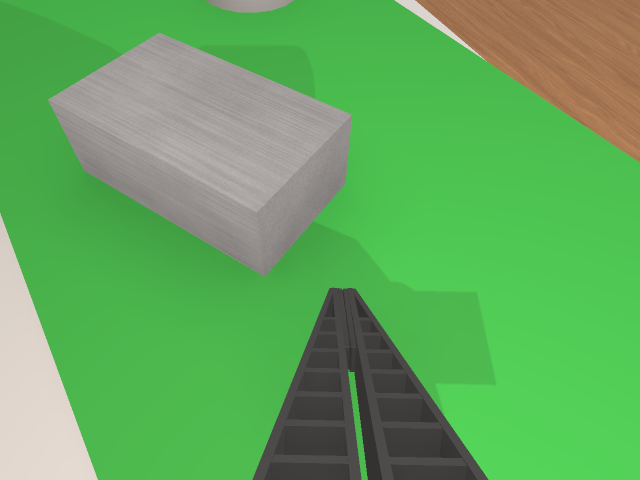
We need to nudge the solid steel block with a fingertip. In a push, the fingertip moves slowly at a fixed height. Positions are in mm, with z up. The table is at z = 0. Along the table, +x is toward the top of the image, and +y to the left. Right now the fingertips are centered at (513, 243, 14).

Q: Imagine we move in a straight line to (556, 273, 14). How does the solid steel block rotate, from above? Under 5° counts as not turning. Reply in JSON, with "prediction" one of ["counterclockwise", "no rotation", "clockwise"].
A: {"prediction": "no rotation"}
